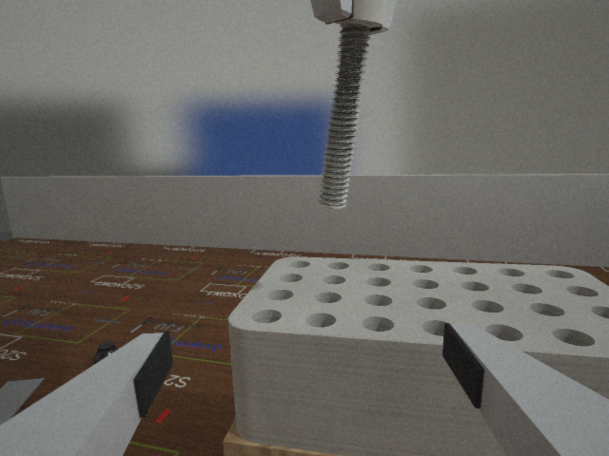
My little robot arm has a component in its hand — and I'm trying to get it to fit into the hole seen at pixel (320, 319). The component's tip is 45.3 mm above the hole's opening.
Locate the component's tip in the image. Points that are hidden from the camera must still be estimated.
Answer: x=332, y=204
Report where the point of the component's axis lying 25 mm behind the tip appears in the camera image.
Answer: x=340, y=145
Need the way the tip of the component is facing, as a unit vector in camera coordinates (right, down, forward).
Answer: [-0.09, 0.93, 0.36]
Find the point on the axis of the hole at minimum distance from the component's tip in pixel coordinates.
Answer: x=318, y=211
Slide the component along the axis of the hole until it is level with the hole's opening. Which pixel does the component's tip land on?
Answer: x=333, y=304
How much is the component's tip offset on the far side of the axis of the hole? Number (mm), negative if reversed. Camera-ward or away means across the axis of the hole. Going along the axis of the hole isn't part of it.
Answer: 15
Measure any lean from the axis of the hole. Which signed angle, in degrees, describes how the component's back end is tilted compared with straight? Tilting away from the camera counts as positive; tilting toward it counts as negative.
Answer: -8°
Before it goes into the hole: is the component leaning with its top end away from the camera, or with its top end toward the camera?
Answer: toward
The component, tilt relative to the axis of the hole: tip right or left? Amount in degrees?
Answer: 8° left
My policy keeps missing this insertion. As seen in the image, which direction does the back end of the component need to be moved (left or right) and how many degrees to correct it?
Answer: Left, 8 degrees
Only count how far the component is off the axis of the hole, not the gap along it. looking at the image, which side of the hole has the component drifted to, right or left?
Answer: right
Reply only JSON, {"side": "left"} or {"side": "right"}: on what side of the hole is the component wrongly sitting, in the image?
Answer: {"side": "right"}
